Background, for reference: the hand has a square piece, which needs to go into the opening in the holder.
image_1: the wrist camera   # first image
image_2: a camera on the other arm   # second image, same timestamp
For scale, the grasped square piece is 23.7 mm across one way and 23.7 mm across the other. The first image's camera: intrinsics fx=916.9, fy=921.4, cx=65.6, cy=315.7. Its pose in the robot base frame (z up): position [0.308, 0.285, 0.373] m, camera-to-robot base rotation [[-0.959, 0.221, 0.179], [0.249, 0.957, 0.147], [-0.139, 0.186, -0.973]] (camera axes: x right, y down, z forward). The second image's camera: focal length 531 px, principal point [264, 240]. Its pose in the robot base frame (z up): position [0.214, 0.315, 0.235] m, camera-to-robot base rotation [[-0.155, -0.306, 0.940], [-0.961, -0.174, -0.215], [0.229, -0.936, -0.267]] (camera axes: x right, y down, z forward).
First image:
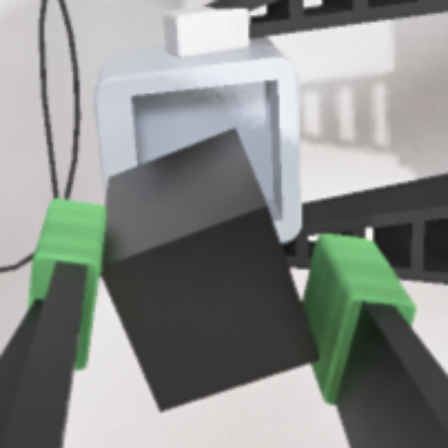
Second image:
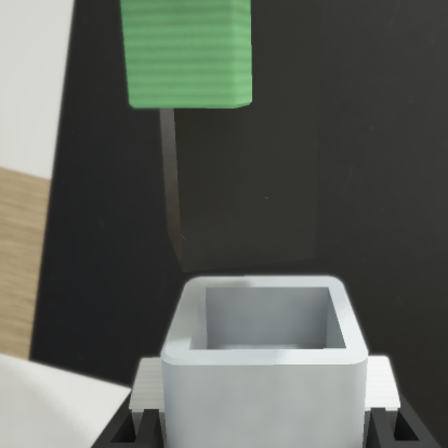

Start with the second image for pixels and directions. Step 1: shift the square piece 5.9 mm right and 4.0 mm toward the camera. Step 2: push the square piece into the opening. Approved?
No. Roll the square piece 16 degrees clockwise, as seen from its tail end. Then make that move, and guide it straight in.
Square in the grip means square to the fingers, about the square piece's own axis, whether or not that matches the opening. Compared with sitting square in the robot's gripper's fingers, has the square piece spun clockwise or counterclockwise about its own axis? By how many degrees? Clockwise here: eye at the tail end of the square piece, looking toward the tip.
29 degrees counterclockwise
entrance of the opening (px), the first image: [208, 159]
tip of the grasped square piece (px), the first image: [193, 212]
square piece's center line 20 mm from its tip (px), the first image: [200, 251]
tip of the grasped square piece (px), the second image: [235, 244]
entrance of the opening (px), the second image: [267, 314]
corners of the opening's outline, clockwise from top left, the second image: [205, 287], [328, 286], [346, 348], [188, 349]
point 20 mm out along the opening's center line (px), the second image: [266, 215]
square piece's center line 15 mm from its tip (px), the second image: [234, 167]
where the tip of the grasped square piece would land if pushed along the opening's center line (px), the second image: [237, 306]
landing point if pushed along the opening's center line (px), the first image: [190, 192]
